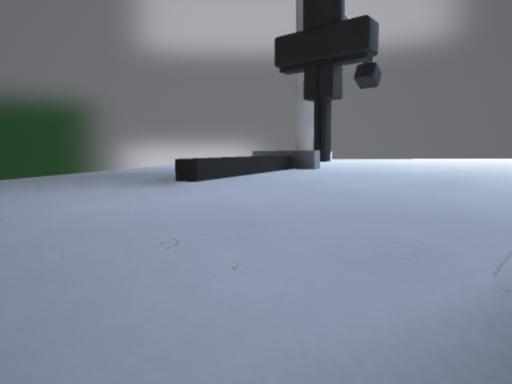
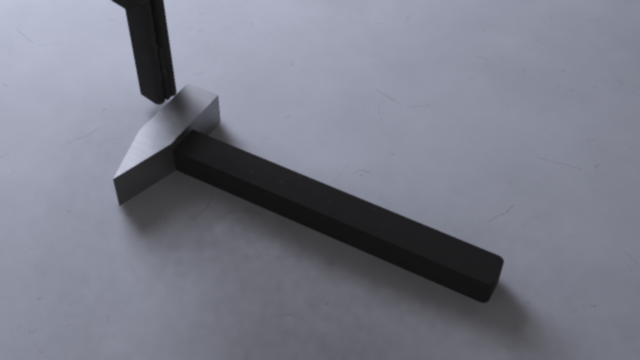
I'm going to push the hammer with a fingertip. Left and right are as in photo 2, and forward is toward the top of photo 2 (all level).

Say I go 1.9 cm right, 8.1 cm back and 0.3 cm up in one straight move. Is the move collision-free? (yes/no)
no
